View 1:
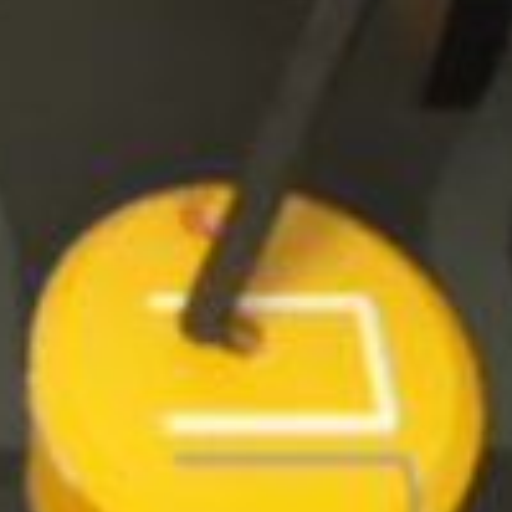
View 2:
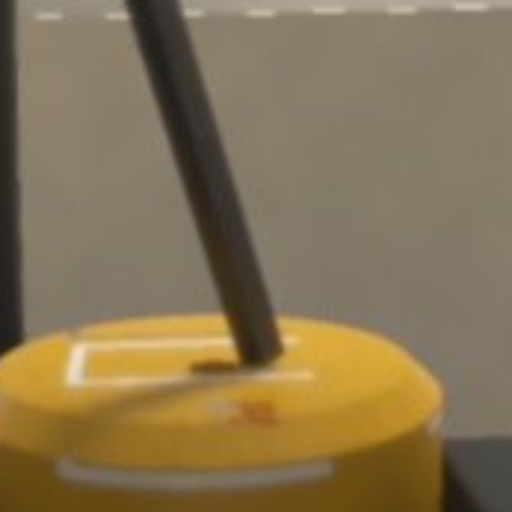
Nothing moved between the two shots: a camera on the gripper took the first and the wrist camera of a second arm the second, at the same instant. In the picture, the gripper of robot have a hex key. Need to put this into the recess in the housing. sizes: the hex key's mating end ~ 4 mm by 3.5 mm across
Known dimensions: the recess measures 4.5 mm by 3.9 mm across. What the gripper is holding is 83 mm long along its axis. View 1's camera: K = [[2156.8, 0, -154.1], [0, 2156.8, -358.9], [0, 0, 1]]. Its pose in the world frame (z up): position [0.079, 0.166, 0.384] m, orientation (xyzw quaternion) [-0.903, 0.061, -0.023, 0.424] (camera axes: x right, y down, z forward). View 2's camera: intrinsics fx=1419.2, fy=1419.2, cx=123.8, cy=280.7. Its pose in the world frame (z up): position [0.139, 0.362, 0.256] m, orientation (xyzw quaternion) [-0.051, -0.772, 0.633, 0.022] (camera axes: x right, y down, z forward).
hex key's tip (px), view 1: [197, 332]
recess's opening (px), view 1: [240, 336]
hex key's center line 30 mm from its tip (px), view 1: [329, 42]
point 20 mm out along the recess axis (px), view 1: [271, 187]
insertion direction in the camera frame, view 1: [0.00, 0.77, 0.64]
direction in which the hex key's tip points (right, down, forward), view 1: [-0.26, 0.86, 0.43]
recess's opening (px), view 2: [214, 367]
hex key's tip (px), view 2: [262, 355]
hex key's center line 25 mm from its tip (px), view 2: [165, 44]
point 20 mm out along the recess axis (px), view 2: [207, 99]
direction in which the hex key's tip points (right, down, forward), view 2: [0.30, 0.87, 0.39]
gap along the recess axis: 0.7 mm
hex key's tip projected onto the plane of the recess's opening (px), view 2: [262, 365]
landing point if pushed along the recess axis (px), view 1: [196, 337]

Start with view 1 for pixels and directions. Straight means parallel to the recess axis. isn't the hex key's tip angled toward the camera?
yes

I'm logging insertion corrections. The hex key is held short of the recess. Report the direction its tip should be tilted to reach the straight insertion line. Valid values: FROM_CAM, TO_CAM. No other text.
FROM_CAM

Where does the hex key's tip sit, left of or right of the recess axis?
left

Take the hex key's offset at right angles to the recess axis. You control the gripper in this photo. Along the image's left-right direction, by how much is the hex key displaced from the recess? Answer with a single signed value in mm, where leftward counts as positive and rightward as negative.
+3.4 mm

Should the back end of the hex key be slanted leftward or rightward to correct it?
It should be slanted leftward.

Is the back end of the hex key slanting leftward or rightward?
It slants rightward.

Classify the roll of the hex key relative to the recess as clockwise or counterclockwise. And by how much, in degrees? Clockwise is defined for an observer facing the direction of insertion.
Unclear from this view: somewhere between 21.0 degrees clockwise and 7.0 degrees counterclockwise. I'd look again from closer, or from another side.

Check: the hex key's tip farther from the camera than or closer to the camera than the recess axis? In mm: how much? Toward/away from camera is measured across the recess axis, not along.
closer, 1.1 mm

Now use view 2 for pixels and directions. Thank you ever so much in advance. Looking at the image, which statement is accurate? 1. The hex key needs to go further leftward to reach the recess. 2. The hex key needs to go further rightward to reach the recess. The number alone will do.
1

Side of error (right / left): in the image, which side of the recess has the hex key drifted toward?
Right
